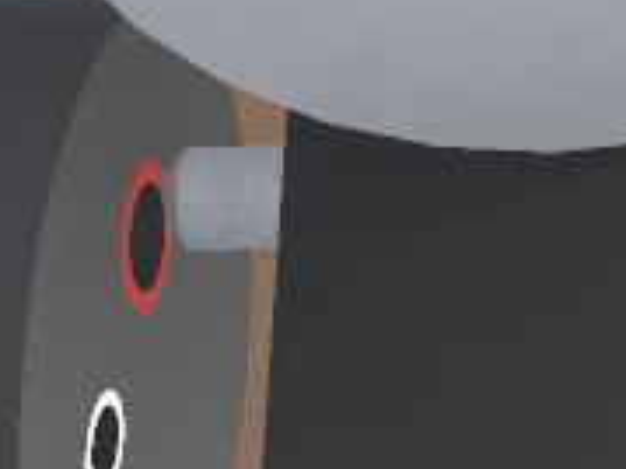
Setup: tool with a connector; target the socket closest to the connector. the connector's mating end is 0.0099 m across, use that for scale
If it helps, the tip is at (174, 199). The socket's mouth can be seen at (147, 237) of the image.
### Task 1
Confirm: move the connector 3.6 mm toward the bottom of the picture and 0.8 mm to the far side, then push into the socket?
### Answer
No. Tilt the connector's back end 3° toward the bottom of the picture, pivoting on its tip. Then make that move, and slide it straight in.

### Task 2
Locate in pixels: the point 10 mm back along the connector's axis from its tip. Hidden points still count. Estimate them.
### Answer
(279, 196)

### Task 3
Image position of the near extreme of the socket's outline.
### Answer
(129, 237)

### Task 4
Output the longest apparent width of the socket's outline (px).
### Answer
111 px

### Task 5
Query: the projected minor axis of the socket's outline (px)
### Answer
35 px

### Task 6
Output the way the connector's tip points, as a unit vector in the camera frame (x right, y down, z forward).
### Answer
[-1.00, 0.03, -0.04]

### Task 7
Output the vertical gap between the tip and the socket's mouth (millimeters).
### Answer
2.6 mm

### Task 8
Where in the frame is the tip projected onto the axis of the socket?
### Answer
(174, 237)

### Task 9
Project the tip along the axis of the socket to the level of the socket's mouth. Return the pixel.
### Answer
(146, 198)
